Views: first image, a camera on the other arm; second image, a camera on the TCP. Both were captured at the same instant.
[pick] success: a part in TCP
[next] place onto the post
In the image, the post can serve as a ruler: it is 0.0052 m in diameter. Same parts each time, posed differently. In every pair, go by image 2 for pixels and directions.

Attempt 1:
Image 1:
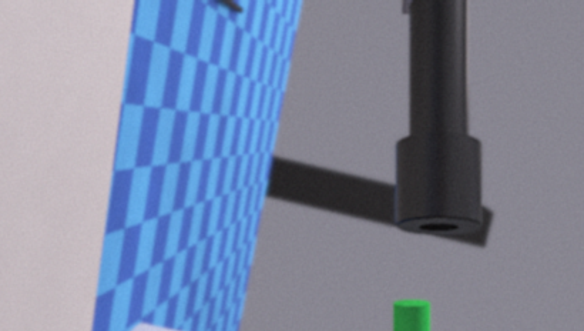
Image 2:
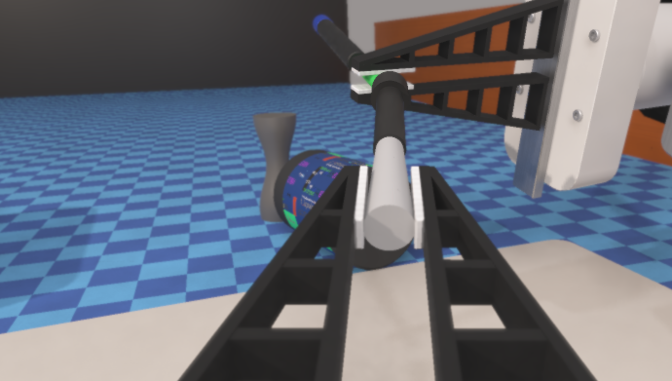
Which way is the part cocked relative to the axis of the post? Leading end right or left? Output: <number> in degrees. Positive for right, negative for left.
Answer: 17

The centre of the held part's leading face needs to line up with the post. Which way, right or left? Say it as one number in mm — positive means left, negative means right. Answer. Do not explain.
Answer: -1

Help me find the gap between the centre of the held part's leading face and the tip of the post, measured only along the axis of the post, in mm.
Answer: 10

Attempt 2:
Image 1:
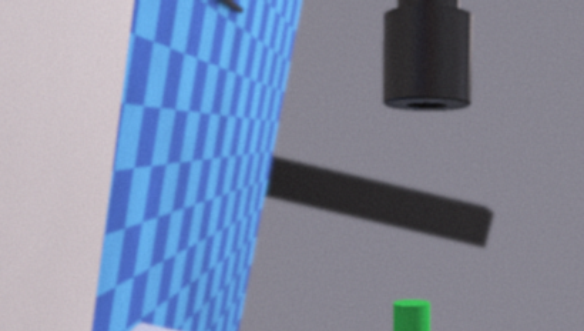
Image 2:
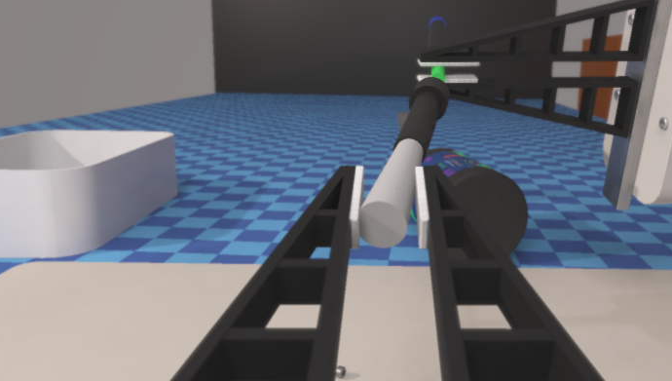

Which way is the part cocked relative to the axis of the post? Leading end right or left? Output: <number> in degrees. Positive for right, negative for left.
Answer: 6

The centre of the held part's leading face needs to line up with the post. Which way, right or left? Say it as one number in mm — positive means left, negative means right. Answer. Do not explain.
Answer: -2

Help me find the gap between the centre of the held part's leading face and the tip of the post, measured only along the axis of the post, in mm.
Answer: 27
